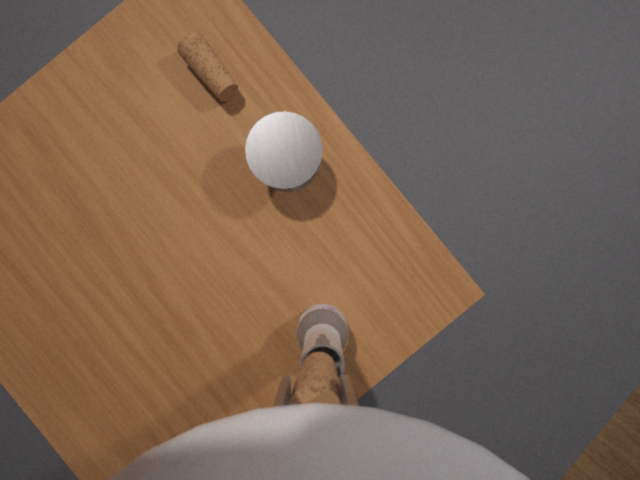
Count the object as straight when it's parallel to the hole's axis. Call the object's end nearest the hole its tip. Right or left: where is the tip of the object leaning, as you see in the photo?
right
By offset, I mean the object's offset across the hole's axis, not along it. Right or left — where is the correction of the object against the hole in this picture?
Right
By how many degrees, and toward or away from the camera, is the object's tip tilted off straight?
1.7 degrees, toward the camera.
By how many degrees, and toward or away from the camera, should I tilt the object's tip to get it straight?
1.7 degrees, away from the camera.
